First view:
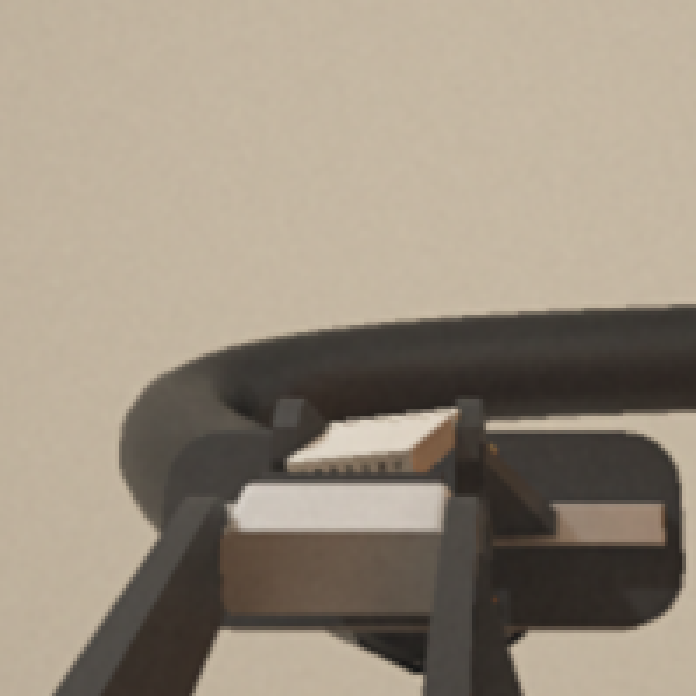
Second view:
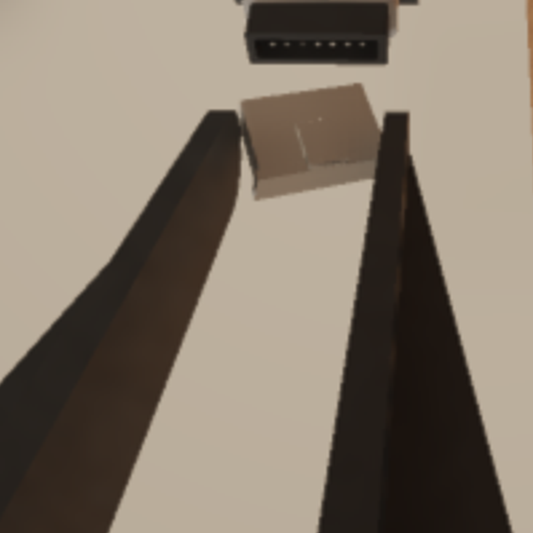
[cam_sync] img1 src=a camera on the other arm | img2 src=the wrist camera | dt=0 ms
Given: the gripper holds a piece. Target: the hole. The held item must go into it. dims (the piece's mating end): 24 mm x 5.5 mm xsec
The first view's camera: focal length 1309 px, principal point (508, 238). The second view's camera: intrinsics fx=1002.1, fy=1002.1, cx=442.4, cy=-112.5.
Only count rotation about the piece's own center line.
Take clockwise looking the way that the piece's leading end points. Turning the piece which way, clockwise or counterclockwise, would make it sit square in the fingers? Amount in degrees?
counterclockwise, 14°
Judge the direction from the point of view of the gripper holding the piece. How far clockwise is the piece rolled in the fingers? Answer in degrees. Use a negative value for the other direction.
14
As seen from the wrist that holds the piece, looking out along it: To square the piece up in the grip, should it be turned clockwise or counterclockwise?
counterclockwise
